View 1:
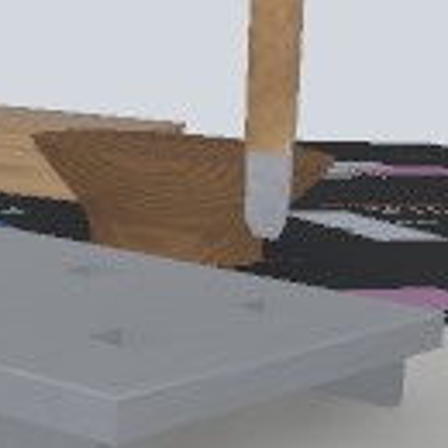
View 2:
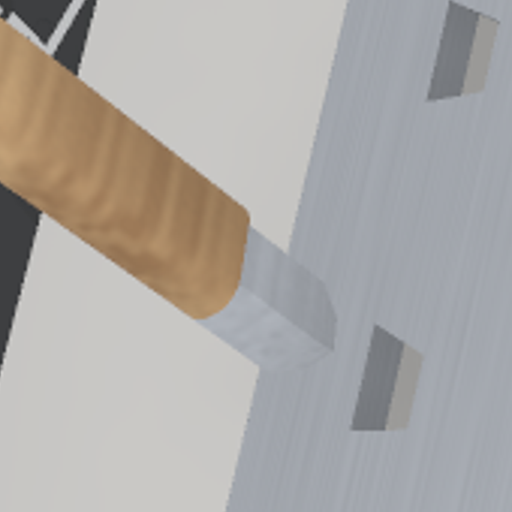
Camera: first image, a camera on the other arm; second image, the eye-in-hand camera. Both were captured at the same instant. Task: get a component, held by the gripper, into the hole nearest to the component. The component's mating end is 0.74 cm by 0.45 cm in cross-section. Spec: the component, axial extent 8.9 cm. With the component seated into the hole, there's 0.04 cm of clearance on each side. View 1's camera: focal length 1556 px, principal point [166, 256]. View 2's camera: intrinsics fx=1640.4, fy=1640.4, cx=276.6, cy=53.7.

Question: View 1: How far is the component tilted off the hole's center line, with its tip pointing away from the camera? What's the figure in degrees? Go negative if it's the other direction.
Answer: +21
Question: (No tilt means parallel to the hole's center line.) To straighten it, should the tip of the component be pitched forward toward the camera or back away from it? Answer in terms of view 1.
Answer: The tip should be pitched forward toward the camera.
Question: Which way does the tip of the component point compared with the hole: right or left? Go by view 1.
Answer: Right
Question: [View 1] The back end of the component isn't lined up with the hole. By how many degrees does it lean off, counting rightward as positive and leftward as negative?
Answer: -2°
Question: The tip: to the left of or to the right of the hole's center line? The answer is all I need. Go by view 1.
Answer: Left
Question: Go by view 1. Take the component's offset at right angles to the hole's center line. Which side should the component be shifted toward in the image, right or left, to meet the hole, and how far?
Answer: Right, 1.1 mm
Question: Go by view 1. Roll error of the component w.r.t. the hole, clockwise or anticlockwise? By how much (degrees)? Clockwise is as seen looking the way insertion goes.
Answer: Anticlockwise, 28°
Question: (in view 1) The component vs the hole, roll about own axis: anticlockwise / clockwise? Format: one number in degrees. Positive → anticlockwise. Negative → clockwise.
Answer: +28
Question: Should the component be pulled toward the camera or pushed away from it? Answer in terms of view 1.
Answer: pushed
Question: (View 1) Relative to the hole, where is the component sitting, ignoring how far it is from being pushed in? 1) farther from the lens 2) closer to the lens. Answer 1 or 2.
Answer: 2
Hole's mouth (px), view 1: [270, 306]
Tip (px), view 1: [266, 230]
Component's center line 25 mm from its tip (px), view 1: [276, 17]
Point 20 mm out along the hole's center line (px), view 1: [285, 128]
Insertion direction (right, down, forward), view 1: [-0.07, 0.98, 0.16]
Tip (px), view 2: [322, 339]
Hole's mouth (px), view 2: [388, 384]
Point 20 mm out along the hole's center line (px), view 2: [213, 351]
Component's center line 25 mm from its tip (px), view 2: [82, 160]
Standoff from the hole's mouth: 8.8 mm
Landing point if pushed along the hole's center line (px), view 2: [394, 354]
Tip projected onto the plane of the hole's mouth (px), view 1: [260, 308]
